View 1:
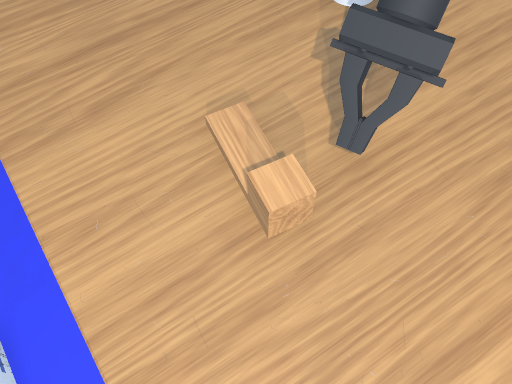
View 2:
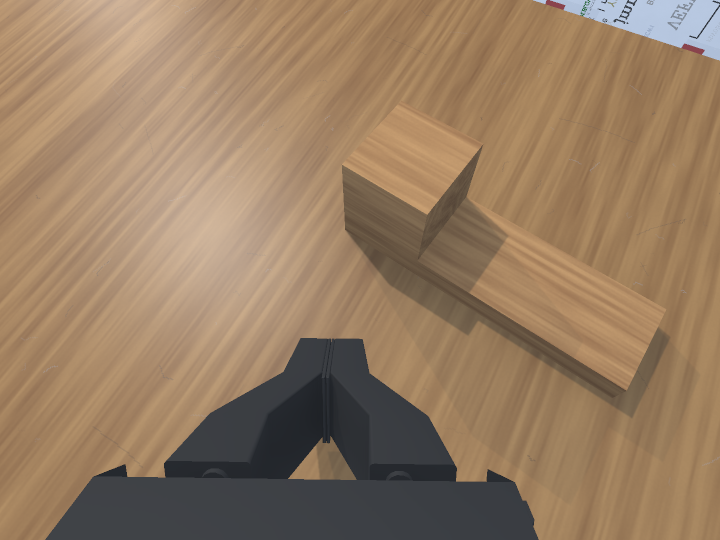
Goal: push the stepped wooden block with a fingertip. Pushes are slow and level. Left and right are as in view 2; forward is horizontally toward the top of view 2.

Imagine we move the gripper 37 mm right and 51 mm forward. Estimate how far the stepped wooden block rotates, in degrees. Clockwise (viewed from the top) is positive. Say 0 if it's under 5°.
14

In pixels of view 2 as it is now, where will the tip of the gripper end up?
[436, 233]

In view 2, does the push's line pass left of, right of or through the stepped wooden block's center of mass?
Left of it

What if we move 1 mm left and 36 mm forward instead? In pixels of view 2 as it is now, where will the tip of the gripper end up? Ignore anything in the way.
[332, 269]
